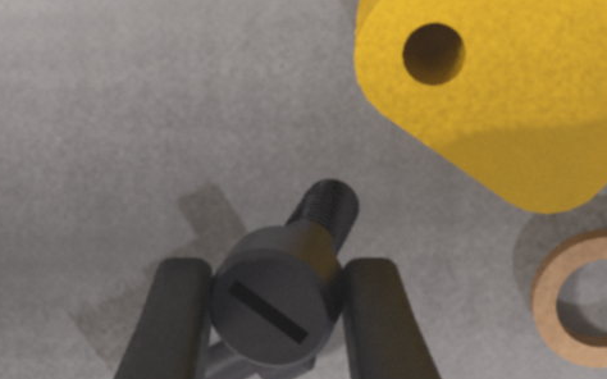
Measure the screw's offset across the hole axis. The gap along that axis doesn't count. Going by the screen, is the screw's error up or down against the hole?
The error is down on the screen.

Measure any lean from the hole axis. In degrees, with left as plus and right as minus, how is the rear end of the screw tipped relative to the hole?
+11°

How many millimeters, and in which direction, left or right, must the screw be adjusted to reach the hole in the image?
13 mm, right

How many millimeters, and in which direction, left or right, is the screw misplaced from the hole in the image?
13 mm, left

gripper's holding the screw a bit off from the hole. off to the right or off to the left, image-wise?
to the left

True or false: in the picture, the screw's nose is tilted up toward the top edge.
True
